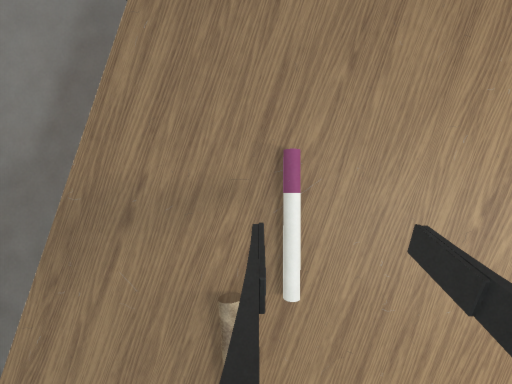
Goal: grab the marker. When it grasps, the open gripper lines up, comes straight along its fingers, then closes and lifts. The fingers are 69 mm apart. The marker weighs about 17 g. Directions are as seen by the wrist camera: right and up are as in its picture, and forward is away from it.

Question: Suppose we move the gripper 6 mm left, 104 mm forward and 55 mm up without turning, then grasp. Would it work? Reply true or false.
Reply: false
